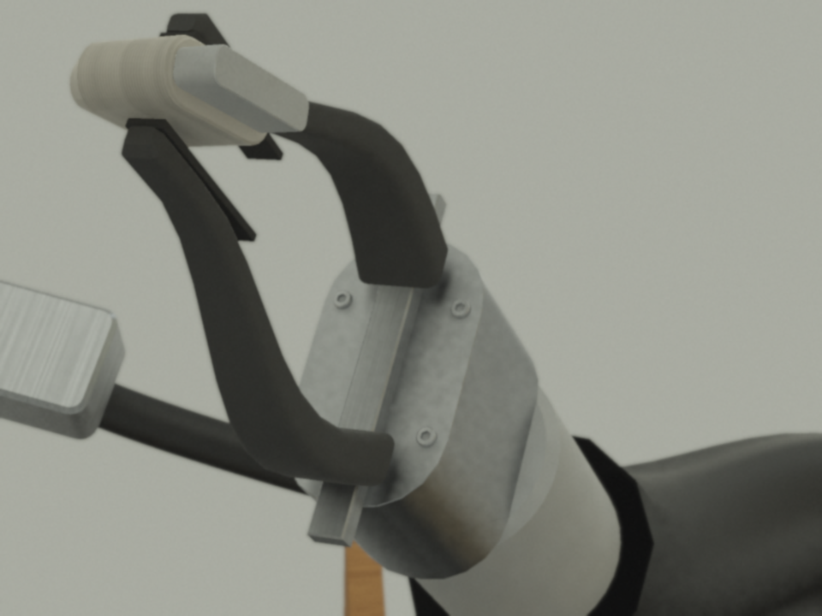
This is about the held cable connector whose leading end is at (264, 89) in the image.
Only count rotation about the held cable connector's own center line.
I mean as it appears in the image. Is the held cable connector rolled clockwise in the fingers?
No
